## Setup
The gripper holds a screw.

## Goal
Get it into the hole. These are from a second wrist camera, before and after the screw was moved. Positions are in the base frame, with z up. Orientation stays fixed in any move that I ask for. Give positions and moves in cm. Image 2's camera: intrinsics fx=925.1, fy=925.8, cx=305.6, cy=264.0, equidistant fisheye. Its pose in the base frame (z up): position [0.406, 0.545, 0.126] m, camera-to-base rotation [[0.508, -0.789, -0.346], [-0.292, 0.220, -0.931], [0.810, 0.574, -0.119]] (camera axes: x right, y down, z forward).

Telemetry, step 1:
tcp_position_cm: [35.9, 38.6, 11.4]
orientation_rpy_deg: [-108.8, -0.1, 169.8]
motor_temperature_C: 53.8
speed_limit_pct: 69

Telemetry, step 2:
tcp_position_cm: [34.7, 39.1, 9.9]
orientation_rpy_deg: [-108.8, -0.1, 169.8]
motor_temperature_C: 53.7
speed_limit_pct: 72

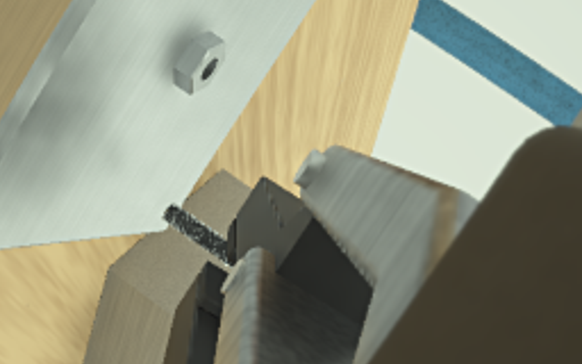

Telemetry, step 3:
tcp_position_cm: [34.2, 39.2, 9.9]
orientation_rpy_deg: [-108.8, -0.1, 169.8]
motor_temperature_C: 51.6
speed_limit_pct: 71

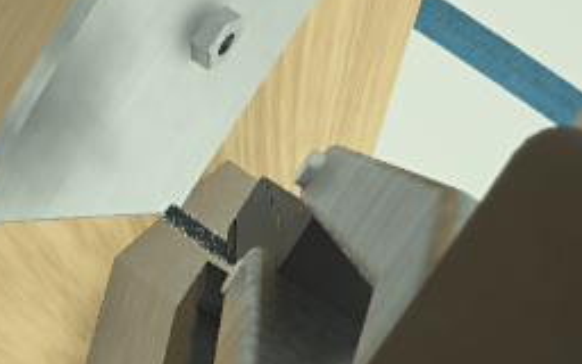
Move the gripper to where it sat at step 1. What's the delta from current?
[1.7, -0.6, 1.5]
